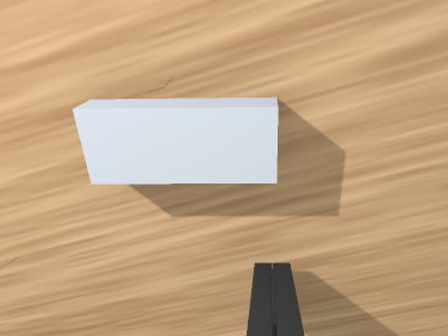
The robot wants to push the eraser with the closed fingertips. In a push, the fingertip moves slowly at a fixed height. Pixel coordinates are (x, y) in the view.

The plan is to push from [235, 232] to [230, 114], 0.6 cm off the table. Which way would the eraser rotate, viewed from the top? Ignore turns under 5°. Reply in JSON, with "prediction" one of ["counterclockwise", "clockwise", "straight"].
{"prediction": "counterclockwise"}
